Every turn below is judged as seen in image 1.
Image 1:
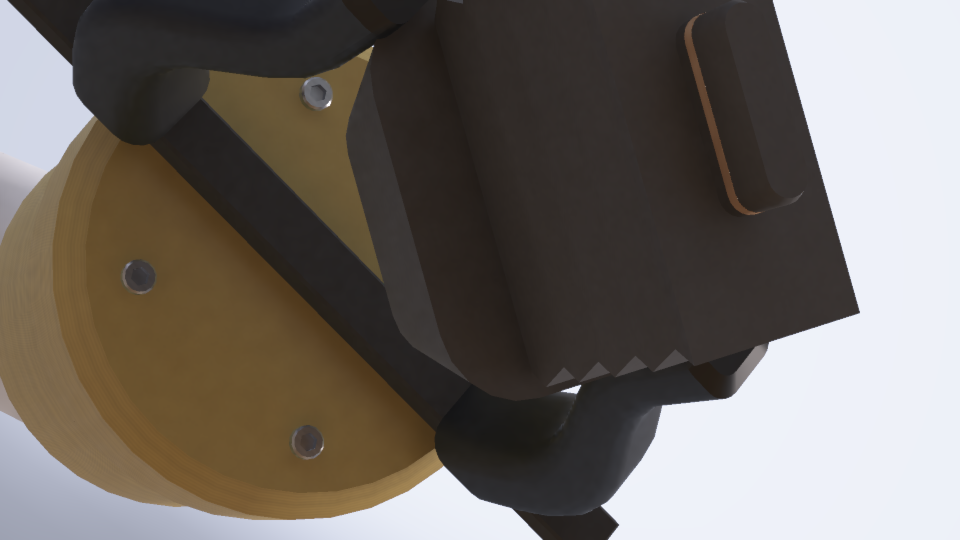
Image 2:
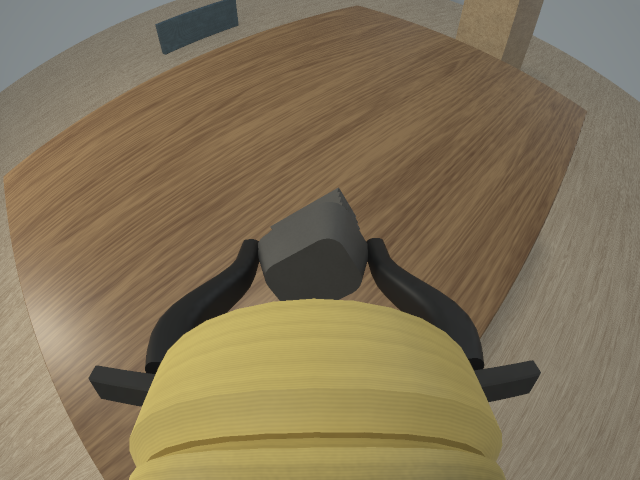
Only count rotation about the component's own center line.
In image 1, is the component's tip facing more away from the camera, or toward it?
toward
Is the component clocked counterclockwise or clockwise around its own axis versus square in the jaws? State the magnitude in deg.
clockwise, 31 deg
